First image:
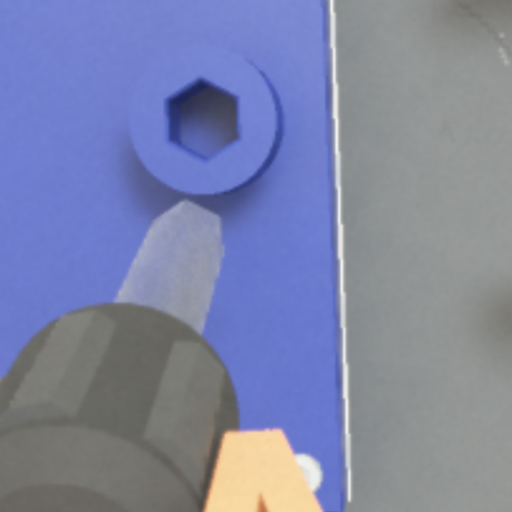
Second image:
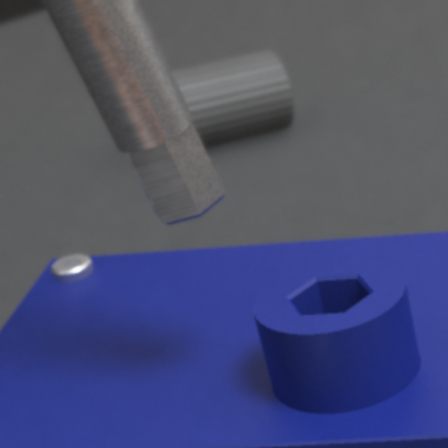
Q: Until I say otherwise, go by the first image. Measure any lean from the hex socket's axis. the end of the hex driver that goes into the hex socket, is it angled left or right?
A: left

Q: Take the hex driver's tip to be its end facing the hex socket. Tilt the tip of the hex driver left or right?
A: Right

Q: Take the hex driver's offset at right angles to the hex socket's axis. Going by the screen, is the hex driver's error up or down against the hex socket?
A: The error is down on the screen.

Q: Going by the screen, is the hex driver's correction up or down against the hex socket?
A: The correction is up on the screen.

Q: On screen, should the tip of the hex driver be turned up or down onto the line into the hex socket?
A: down
